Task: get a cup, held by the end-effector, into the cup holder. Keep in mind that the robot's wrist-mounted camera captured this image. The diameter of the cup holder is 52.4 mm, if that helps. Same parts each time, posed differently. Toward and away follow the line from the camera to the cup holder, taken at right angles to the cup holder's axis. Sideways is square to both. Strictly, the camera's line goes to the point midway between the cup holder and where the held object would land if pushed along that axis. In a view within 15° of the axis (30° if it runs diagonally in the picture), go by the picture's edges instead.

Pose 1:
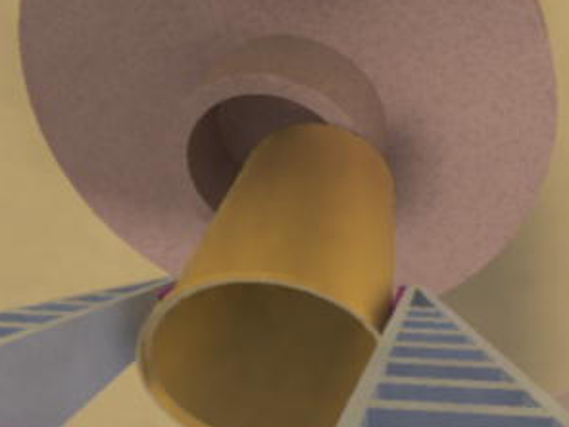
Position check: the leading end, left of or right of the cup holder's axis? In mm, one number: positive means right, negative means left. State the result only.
15.3
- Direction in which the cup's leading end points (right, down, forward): [0.02, -0.58, 0.81]

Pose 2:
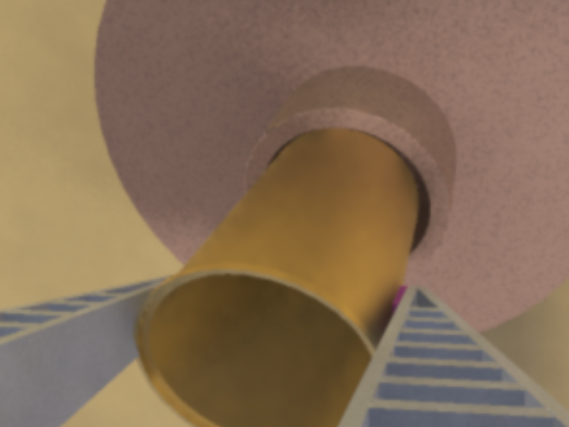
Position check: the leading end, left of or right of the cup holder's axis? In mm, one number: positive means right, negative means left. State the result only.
-1.3
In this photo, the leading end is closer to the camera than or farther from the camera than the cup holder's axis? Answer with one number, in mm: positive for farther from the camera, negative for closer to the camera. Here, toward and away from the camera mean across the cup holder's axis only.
-3.6
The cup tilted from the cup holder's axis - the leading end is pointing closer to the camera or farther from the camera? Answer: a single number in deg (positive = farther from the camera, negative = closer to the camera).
0
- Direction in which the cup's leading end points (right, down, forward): [0.14, -0.55, 0.82]

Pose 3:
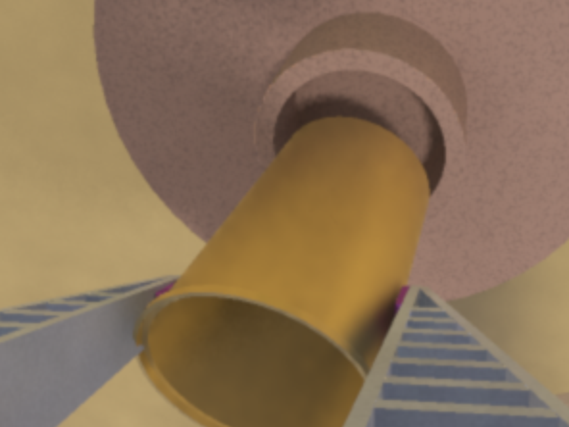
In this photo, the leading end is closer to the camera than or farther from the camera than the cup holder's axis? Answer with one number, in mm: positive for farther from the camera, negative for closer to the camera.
5.6
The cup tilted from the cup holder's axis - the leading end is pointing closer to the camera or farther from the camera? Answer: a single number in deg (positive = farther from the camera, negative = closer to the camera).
-7
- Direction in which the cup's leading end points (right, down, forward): [0.21, -0.63, 0.75]

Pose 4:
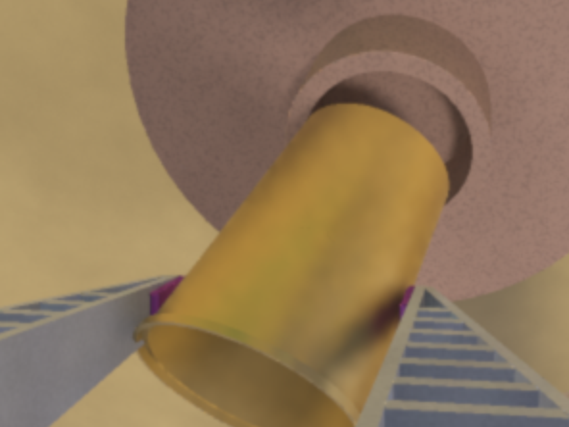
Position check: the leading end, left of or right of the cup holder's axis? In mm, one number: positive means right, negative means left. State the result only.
-3.0
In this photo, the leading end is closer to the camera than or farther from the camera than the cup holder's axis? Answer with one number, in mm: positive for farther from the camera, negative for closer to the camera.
-3.3
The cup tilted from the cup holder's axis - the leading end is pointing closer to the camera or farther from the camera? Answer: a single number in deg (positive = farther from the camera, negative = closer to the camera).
-19
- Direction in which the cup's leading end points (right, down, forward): [0.33, -0.74, 0.59]

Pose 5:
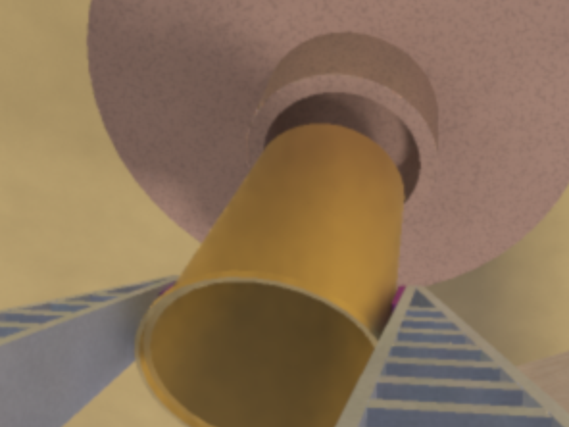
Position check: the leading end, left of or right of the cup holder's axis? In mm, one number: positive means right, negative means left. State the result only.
-2.1
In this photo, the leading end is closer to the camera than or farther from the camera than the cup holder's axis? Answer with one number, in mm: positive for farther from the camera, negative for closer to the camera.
-4.7
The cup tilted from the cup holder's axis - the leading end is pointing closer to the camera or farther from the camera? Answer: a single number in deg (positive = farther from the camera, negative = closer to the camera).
2
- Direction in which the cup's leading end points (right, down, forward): [0.07, -0.58, 0.81]

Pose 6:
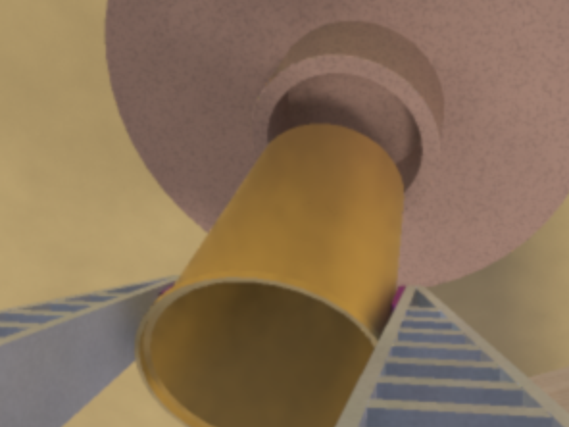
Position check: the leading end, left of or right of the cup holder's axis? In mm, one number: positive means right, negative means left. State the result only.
0.0
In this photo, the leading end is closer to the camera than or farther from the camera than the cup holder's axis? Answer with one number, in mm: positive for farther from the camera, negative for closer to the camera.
0.0
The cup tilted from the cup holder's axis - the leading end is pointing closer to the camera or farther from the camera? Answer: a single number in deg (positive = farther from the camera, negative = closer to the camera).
0
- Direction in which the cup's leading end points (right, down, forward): [0.07, -0.58, 0.81]

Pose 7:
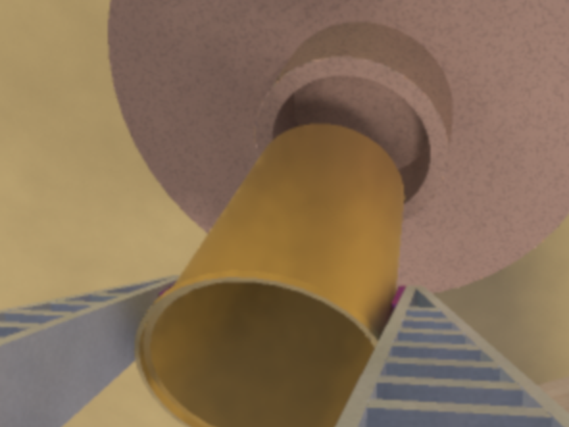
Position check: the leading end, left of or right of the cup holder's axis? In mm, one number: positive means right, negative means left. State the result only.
-2.1
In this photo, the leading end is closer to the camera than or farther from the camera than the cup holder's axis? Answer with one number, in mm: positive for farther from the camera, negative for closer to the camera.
2.4
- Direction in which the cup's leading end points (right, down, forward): [0.07, -0.58, 0.81]
